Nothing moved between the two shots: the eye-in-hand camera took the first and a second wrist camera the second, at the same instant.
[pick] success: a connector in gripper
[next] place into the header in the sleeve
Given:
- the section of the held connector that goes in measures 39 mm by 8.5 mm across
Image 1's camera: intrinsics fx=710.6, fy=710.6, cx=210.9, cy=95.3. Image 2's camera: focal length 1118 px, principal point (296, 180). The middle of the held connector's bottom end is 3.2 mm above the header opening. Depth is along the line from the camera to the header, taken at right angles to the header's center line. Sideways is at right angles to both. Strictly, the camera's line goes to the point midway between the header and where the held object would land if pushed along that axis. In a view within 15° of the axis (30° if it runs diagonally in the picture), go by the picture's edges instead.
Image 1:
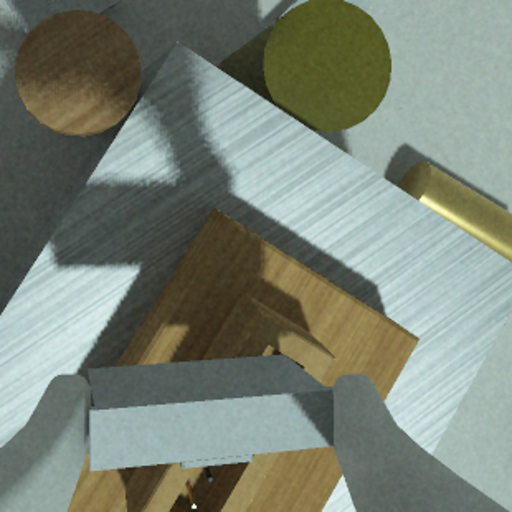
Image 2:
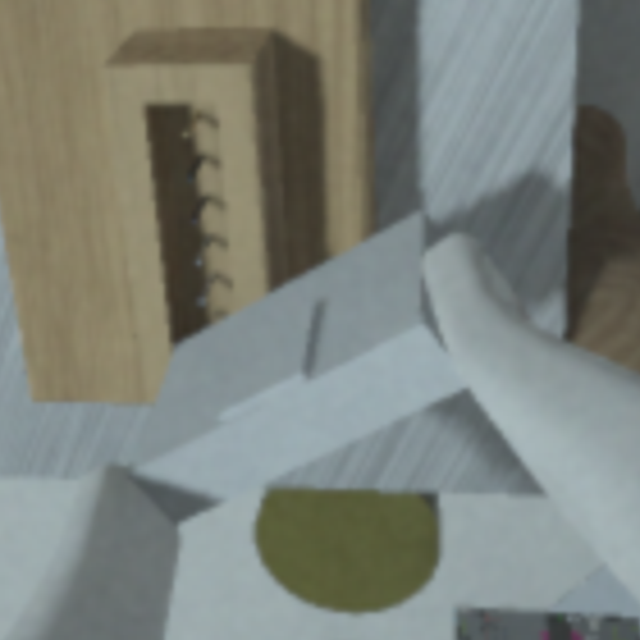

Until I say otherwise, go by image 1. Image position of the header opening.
(235, 443)

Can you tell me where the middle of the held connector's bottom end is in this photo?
(189, 383)

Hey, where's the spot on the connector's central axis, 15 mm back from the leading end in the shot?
(205, 408)

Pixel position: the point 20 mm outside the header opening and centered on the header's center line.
(258, 495)

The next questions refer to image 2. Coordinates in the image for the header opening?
(194, 247)

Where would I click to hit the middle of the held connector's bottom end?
(313, 303)

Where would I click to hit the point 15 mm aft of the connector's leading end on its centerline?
(299, 376)

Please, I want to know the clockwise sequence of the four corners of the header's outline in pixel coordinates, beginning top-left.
(143, 103), (216, 102), (240, 378), (174, 377)

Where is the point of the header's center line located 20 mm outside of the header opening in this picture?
(157, 325)

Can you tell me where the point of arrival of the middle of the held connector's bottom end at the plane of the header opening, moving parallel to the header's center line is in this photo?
(316, 291)

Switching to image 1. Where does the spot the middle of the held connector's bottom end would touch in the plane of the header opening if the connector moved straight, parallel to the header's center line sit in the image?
(186, 377)

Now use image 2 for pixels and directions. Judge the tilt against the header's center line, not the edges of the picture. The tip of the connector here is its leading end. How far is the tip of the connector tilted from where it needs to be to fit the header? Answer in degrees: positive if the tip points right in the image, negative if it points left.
-2°

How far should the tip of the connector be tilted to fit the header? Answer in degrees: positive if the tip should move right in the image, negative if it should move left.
+2°

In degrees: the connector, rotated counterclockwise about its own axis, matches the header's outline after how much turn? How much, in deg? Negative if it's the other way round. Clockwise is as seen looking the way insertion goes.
57

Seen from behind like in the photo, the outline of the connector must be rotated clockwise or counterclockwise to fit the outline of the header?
counterclockwise

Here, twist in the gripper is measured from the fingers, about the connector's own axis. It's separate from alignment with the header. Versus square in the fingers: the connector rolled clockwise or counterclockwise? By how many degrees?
1° counterclockwise

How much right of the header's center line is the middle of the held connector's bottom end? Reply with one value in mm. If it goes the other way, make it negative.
16.8

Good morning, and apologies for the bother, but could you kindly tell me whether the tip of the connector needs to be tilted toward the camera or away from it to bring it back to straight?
Away
